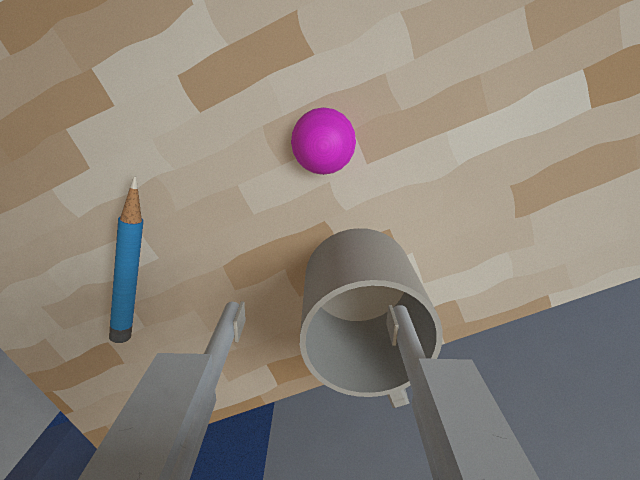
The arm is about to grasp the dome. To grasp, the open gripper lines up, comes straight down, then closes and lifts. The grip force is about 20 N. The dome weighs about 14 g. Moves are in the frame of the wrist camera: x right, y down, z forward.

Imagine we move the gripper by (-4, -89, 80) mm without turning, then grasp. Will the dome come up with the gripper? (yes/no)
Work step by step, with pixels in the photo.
Open fingertips: (265, 149) and (358, 151)
Their height above the table: 17 mm
Way in: clear.
The fingers overlap it by 6 mm from their tips.
They meet a corner or a slope.
That's too steep for friction to hold.
Answer: no

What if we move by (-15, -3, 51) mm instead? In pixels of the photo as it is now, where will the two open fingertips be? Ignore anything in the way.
(236, 287) and (342, 289)

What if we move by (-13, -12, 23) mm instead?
(227, 277) and (350, 280)
